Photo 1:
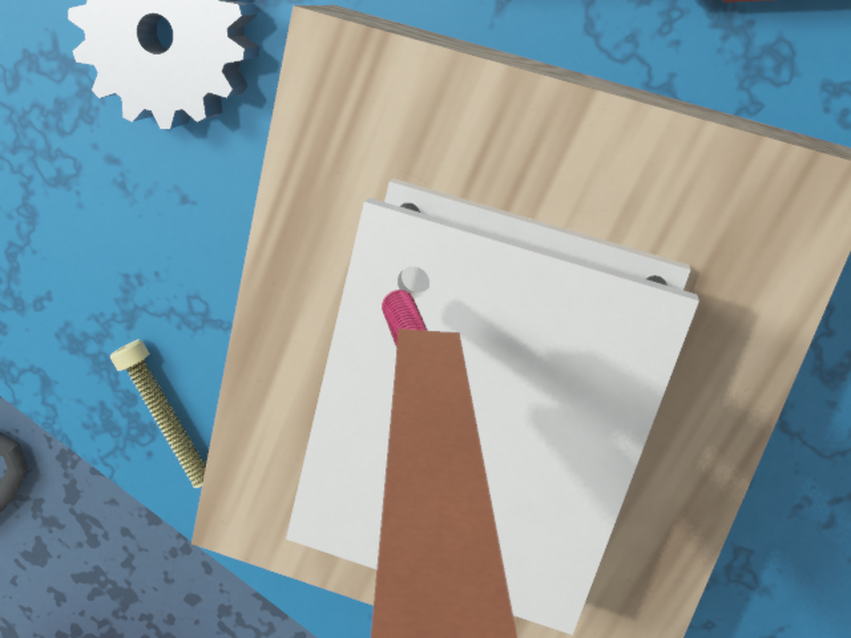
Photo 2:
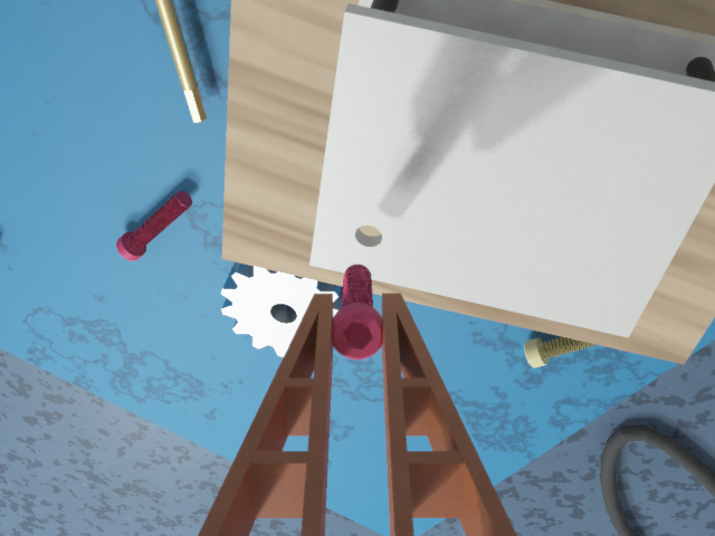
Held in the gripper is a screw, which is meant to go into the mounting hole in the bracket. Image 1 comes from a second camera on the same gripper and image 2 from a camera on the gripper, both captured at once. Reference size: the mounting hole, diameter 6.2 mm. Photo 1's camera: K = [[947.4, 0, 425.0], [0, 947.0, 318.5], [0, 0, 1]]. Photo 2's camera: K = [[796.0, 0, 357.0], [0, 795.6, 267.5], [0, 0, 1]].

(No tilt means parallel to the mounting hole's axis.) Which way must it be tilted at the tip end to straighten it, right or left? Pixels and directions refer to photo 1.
right
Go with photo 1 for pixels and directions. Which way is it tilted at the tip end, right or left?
left
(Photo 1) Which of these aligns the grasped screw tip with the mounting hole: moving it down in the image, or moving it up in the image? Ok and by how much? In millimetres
down, 0.1 mm
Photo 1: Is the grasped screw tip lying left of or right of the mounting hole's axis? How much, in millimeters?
0.0 mm
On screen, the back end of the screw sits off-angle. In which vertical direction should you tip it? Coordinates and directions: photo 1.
Up
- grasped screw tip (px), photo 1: x=397, y=303
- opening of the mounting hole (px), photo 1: x=413, y=282
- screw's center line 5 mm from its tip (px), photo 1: x=403, y=317
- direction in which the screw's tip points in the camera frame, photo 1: [-0.22, -0.50, 0.84]
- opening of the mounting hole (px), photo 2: x=368, y=236
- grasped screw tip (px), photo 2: x=357, y=276
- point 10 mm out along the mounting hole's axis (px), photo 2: x=360, y=265
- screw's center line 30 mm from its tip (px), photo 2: x=357, y=328
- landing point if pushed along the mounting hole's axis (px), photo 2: x=368, y=236
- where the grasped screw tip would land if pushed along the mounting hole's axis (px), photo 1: x=413, y=281
